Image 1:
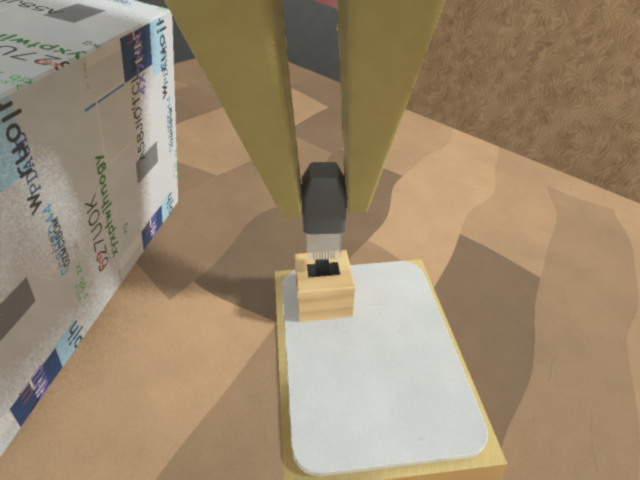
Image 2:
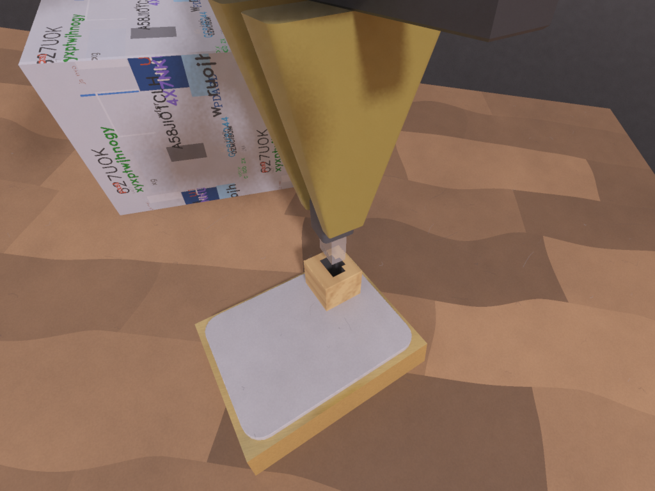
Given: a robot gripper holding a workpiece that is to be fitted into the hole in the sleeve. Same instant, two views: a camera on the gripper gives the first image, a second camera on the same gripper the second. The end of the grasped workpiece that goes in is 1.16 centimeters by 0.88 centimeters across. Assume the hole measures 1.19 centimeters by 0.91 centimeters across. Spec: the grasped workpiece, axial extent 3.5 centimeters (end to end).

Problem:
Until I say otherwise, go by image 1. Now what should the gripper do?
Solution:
Roll the workpiece 4° counterclockwise, as seen from its tail end. Then push it straight in.
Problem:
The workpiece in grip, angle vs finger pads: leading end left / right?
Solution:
left
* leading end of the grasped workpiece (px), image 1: (323, 253)
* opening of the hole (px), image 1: (323, 269)
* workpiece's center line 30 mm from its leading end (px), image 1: (323, 182)
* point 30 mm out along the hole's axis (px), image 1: (323, 204)
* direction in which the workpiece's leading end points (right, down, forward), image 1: [0.00, 0.74, 0.67]
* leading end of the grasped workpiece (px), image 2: (332, 253)
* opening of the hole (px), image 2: (332, 265)
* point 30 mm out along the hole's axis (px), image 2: (332, 217)
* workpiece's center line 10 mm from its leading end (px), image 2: (332, 238)
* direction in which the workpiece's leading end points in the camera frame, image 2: [0.02, 0.69, 0.72]
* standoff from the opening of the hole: 8.2 mm
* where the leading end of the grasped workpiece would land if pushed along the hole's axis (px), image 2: (332, 265)
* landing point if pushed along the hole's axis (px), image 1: (323, 269)
